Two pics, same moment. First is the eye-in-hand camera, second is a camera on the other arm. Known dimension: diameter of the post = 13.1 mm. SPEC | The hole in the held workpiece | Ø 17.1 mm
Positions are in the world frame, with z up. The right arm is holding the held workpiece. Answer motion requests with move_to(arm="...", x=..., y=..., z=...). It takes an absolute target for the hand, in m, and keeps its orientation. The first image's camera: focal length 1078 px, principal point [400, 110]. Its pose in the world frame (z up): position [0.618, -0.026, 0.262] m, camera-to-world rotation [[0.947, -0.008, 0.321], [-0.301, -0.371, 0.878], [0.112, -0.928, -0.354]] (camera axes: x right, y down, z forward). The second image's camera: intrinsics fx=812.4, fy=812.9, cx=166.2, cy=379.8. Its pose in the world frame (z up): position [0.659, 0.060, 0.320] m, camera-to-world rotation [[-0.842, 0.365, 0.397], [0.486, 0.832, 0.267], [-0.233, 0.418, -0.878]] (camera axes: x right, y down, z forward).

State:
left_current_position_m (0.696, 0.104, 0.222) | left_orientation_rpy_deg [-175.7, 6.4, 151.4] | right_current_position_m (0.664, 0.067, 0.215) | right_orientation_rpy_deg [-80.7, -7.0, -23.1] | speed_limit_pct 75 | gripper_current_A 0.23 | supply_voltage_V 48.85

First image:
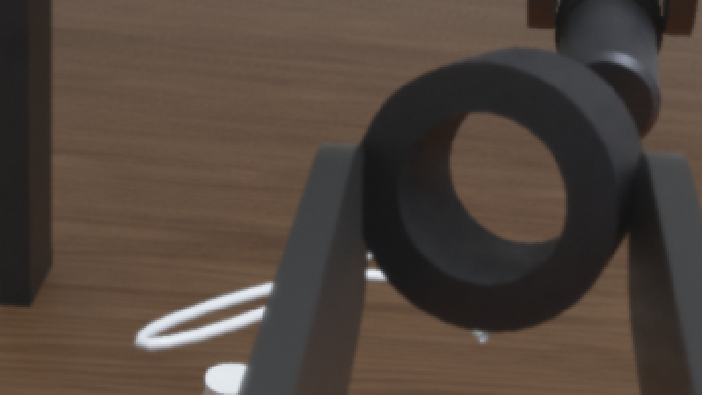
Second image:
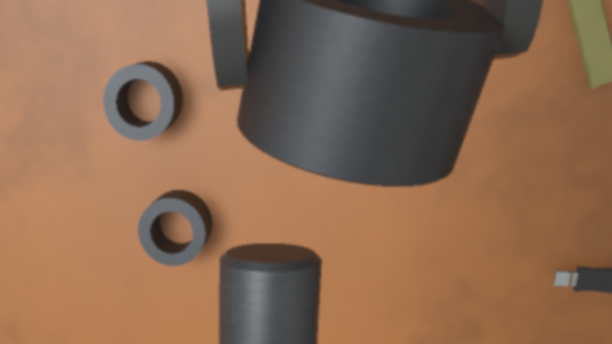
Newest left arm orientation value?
[-175.7, 6.4, 151.4]
